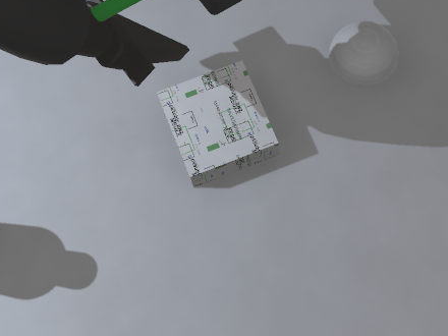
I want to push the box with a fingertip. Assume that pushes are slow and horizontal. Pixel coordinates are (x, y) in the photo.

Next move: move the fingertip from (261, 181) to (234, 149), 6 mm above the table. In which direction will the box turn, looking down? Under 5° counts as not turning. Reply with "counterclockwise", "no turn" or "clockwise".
no turn
